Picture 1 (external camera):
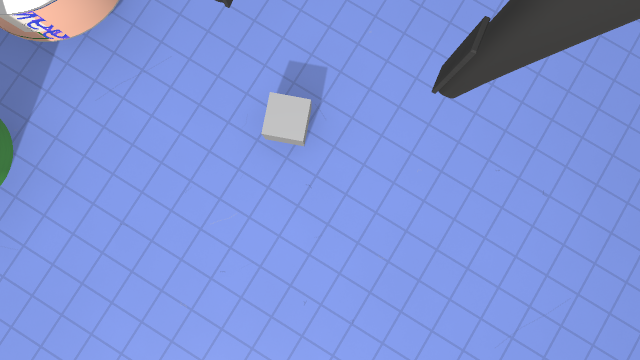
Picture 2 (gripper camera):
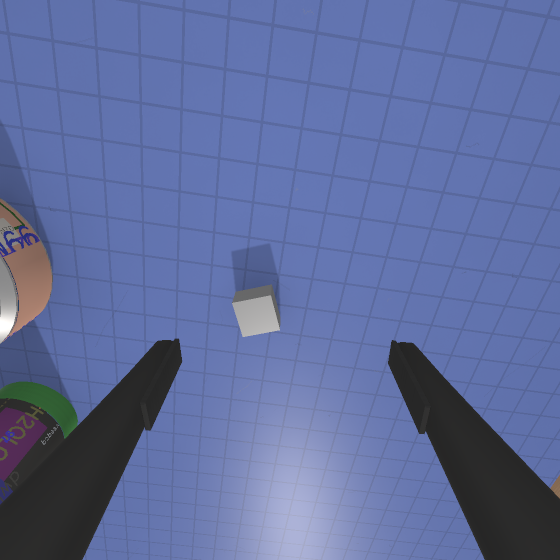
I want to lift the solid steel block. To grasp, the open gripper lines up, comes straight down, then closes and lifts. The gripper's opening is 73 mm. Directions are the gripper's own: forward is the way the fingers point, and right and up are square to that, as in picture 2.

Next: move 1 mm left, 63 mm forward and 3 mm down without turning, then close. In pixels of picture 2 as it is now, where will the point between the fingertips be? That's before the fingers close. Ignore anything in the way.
(282, 285)

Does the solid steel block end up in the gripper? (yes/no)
no
